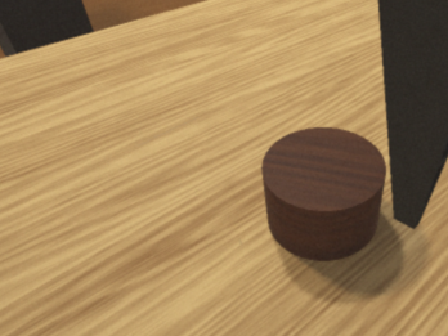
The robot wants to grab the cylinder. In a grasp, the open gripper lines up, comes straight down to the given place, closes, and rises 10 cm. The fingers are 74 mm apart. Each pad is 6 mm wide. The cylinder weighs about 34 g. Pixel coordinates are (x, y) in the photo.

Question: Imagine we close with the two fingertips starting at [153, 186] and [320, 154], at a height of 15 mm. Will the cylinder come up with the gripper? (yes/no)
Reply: no
